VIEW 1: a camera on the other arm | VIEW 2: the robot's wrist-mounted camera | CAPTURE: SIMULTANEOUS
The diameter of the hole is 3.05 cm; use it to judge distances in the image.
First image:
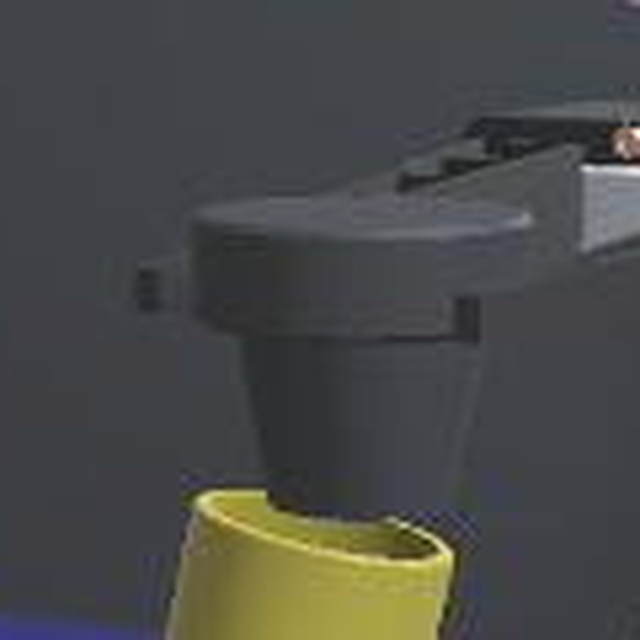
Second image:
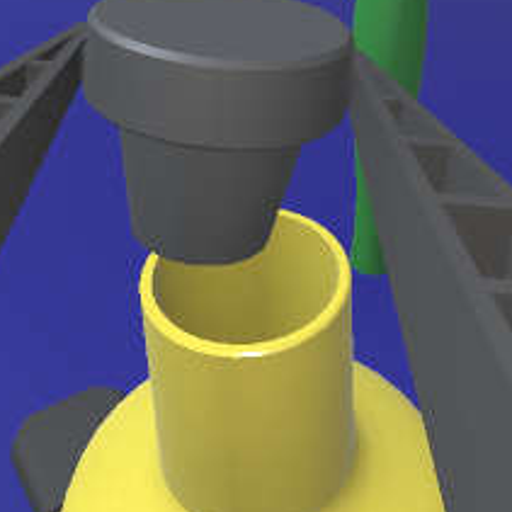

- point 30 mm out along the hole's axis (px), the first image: (375, 297)
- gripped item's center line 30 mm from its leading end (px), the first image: (361, 262)
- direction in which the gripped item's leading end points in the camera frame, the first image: [0.00, 0.97, 0.26]
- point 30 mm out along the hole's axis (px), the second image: (234, 109)
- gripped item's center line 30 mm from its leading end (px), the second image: (219, 54)
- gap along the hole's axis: 5 mm
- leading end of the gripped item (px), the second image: (201, 226)
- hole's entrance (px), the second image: (245, 271)
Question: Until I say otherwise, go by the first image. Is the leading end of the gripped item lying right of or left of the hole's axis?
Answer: right
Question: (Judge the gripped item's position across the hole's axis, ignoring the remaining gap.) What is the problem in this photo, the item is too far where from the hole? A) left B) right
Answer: B
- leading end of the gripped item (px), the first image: (359, 501)
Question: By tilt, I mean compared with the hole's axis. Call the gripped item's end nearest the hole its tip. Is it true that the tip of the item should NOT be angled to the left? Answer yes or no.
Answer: no
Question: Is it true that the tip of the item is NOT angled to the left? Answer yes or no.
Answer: yes
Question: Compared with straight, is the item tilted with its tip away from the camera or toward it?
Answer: It's tilted with its tip away from the camera.
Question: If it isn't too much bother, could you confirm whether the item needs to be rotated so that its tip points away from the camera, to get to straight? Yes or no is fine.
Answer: No
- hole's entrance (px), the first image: (325, 525)
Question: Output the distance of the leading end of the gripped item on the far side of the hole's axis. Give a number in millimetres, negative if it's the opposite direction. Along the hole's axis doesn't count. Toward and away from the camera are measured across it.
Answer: -8
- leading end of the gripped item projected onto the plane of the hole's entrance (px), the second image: (203, 252)
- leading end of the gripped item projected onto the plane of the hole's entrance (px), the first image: (350, 542)
